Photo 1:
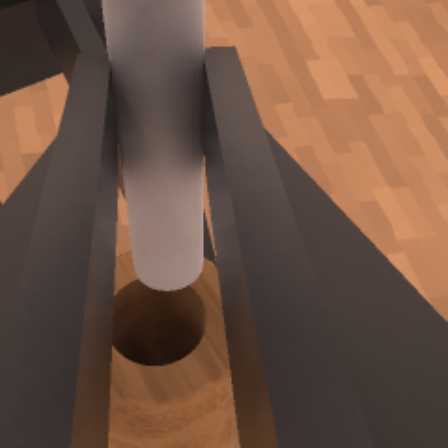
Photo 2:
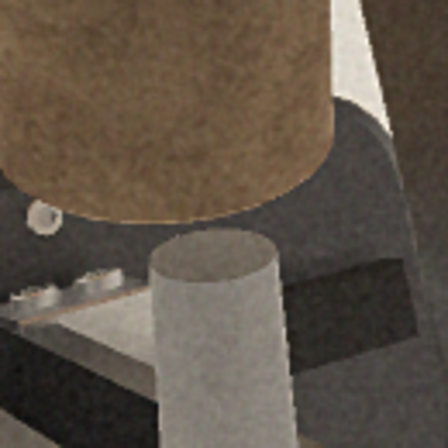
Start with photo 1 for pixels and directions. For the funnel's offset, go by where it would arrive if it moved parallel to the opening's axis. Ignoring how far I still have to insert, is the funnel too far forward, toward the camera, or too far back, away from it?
It's too far back.
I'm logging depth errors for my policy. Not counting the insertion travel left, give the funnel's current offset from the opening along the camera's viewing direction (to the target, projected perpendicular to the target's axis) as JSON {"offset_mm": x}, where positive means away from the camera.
{"offset_mm": 3}
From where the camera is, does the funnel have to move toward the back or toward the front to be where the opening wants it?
front
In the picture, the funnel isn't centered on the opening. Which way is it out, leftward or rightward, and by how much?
Rightward, 2 mm
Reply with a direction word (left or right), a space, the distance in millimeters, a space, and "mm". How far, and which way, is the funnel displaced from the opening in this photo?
right 2 mm
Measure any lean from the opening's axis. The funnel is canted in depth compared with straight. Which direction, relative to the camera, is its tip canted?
Toward the camera
